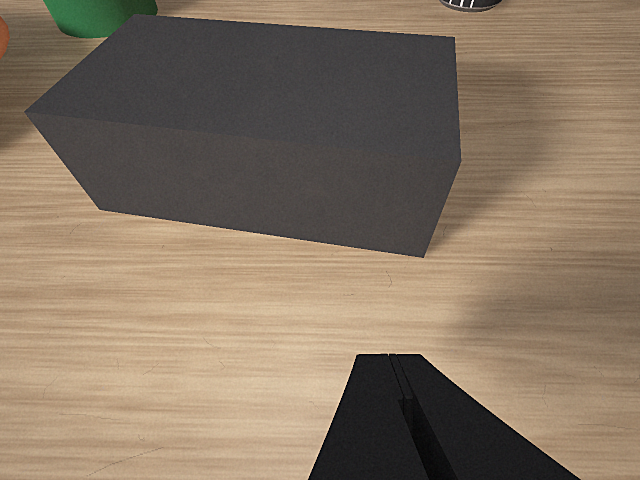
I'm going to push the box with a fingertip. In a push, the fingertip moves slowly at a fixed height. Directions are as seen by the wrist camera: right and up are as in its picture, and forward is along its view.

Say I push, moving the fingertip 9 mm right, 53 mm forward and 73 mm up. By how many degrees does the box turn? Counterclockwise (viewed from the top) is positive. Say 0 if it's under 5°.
19

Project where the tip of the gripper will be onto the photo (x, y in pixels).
(384, 153)

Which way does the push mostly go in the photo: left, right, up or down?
up

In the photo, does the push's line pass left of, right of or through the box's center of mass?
Right of it

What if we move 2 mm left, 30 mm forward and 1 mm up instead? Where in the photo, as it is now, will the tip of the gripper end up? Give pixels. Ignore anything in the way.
(366, 345)

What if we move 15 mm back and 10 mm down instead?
(400, 455)

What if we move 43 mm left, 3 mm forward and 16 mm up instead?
(223, 318)

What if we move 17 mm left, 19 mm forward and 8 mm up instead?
(322, 332)

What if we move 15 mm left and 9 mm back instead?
(329, 397)

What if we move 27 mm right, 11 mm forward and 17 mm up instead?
(474, 311)

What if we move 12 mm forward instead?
(378, 366)
